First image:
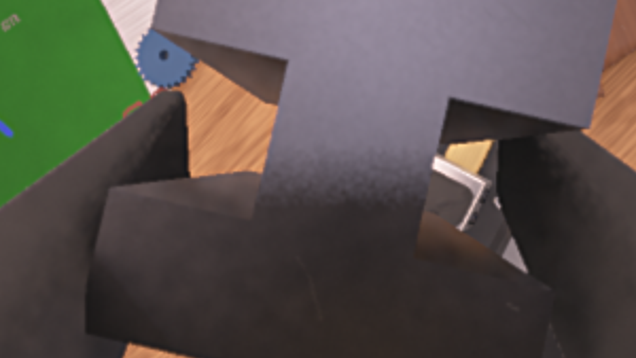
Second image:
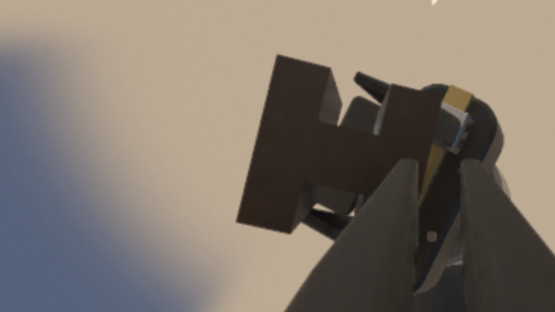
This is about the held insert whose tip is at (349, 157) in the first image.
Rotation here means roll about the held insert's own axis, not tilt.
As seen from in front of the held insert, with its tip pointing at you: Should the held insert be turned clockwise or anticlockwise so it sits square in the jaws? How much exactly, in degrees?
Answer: 13 degrees clockwise

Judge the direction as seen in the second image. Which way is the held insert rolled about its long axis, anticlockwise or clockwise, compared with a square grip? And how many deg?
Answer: 13 degrees anticlockwise
